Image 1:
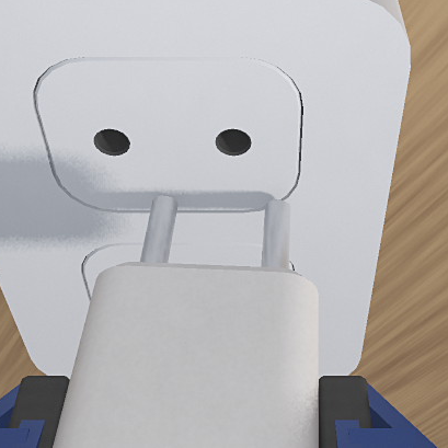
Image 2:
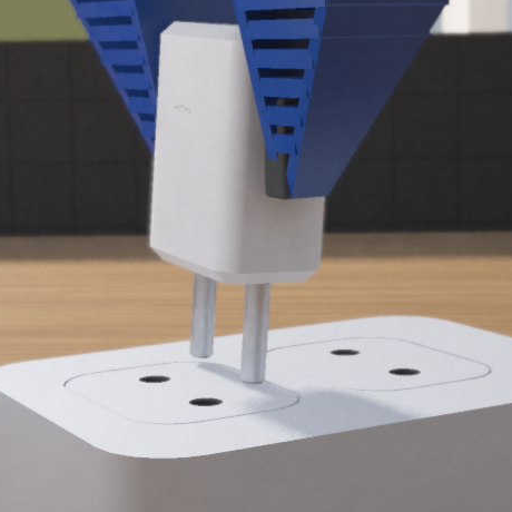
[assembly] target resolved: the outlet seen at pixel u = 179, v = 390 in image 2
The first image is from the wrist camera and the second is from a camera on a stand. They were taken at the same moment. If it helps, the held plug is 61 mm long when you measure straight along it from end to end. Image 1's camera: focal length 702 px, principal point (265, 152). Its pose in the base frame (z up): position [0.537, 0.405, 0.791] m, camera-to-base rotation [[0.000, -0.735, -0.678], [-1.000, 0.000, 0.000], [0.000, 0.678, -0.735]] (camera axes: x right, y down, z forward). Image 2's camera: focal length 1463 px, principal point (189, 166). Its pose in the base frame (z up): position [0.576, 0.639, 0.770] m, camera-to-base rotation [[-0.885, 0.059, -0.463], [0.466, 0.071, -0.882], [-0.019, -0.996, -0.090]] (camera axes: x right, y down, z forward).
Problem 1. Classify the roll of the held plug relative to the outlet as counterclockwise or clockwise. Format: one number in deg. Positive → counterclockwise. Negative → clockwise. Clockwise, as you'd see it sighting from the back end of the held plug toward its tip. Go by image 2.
0
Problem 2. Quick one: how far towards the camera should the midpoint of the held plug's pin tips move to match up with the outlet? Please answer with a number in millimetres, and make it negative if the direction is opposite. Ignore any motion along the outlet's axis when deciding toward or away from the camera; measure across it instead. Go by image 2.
+13
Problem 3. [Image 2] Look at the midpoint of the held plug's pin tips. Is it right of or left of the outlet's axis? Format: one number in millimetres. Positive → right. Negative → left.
+8
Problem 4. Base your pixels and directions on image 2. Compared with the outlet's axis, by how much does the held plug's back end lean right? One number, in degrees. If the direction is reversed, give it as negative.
+4
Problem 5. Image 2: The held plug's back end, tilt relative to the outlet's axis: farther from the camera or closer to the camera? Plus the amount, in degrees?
1 deg closer
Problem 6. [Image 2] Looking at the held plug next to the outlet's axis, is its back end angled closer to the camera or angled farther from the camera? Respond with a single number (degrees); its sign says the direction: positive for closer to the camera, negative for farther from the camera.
+1
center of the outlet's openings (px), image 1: (172, 142)
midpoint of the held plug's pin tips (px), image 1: (221, 203)
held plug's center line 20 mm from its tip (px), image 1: (209, 307)
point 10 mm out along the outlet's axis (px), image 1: (166, 188)
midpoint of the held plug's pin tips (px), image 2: (225, 368)
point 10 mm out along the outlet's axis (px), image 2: (178, 332)
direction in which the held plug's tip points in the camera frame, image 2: [-0.05, 0.99, 0.11]
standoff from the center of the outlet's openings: 1 mm
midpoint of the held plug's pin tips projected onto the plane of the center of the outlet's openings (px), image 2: (225, 372)
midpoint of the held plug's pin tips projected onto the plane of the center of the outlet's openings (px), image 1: (221, 200)
